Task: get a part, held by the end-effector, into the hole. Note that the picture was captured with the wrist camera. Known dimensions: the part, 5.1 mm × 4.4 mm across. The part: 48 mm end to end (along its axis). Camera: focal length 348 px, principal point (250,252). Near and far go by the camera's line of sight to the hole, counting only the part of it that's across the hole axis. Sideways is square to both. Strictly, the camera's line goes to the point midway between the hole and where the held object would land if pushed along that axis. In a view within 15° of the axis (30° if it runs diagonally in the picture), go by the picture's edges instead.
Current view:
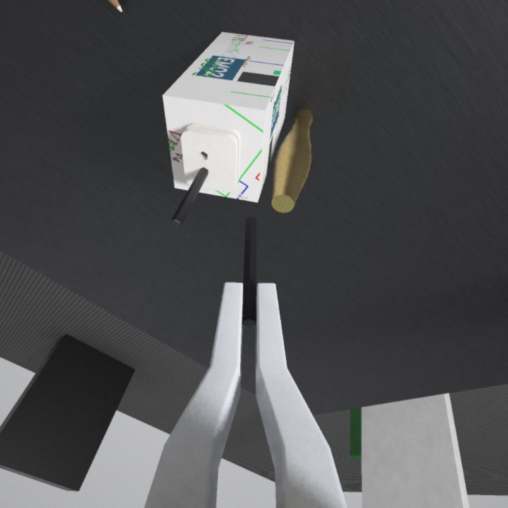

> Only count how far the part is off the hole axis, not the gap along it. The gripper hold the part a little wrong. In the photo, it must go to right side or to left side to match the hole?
Left side

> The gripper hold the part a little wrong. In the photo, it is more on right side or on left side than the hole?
Right side

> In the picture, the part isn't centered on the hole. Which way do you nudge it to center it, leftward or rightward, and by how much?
Leftward, 31.1 mm

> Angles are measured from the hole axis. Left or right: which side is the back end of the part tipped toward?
Right

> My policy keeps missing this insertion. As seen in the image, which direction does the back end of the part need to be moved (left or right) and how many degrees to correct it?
Left, 10 degrees

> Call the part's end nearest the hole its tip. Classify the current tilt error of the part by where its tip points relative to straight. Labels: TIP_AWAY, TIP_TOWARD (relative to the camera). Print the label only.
TIP_AWAY
